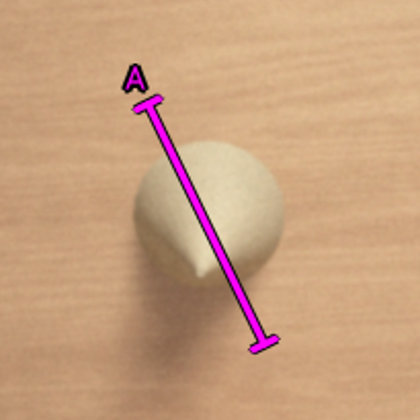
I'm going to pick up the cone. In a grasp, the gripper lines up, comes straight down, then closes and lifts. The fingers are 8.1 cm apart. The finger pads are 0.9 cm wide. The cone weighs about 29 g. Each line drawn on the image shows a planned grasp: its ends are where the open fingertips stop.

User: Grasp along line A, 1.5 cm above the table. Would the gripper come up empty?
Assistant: No
